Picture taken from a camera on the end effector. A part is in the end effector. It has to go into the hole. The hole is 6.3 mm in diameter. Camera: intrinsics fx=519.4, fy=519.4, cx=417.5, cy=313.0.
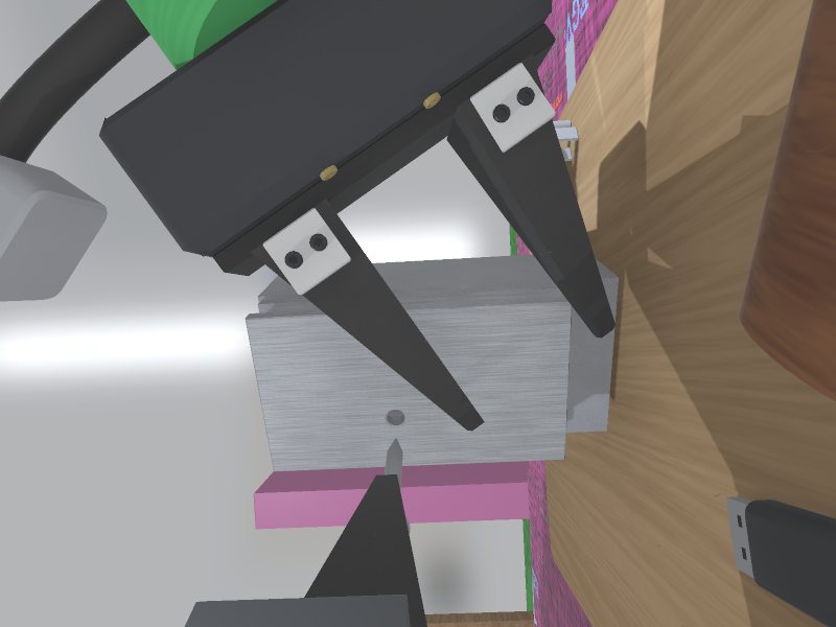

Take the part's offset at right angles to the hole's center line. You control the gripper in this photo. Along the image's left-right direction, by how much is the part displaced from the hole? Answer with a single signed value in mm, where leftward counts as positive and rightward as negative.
-1 mm

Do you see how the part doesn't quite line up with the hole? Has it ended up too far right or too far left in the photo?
It's ended up too far right.

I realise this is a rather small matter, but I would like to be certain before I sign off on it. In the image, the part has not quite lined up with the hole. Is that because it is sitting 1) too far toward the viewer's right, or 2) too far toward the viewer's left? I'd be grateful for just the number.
1

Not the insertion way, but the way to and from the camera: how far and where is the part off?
3 mm too far from the camera
